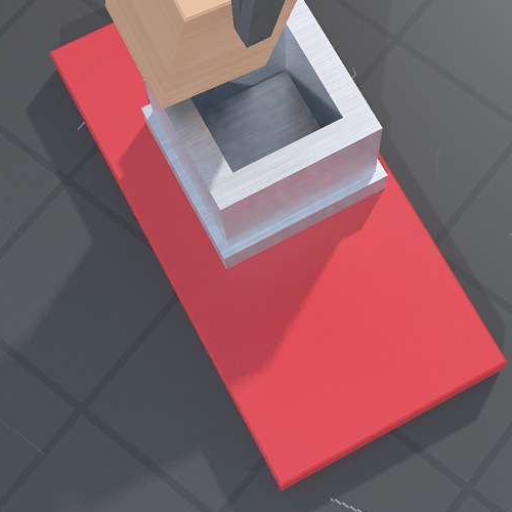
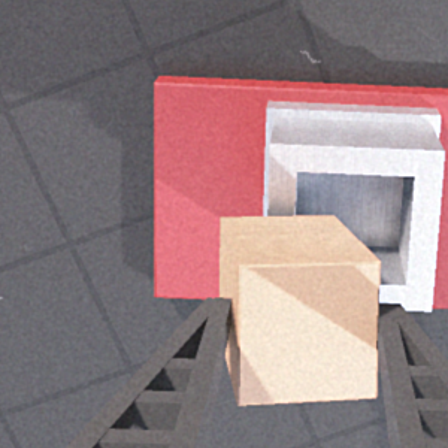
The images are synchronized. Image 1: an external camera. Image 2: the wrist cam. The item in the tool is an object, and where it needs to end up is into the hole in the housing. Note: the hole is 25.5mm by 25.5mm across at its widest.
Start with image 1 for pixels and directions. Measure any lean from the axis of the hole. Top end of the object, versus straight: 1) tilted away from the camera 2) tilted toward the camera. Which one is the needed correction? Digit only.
1

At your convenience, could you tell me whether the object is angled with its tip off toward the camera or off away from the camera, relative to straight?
Away

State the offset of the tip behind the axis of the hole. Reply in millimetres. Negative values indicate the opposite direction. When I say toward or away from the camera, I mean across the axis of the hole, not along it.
12.4

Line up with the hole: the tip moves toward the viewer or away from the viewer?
toward

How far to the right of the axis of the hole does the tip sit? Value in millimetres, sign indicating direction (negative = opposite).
-13.1

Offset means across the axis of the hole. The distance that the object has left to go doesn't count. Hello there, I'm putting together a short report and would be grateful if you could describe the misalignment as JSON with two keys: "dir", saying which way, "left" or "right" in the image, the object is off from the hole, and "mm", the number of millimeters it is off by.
{"dir": "left", "mm": 13.1}

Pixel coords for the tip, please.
[185, 36]

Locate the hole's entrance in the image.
[259, 95]

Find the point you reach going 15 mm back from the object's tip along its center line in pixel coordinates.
[195, 4]

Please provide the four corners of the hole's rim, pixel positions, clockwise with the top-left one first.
[176, 72], [284, 20], [343, 117], [232, 172]

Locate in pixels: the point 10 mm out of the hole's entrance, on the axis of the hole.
[257, 72]

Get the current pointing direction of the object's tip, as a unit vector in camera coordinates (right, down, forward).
[-0.23, 0.21, 0.95]

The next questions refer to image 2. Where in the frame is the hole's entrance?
[352, 229]

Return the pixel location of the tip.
[276, 271]

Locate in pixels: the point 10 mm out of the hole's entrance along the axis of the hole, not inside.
[354, 247]

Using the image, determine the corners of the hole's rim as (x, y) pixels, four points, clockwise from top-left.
[296, 171], [415, 176], [406, 285], [292, 281]

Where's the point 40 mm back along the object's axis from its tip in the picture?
[307, 330]

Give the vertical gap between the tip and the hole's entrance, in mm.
5.7 mm

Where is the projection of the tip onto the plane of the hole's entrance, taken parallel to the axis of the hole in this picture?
[277, 261]

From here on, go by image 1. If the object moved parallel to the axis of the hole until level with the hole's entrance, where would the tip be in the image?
[188, 50]
